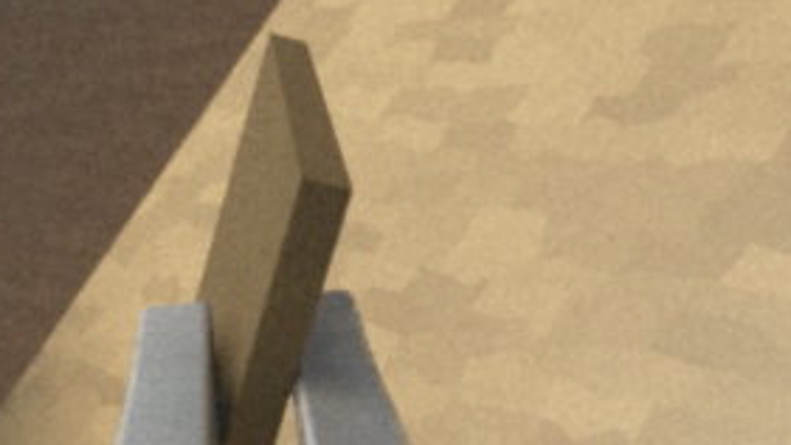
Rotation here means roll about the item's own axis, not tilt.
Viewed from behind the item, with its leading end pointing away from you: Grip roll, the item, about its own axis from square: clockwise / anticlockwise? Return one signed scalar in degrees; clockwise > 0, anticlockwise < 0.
20
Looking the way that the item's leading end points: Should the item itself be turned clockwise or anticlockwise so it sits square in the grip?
Anticlockwise
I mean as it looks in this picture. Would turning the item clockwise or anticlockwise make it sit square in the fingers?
Anticlockwise
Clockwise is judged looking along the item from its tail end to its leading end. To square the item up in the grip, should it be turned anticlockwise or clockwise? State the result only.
Anticlockwise
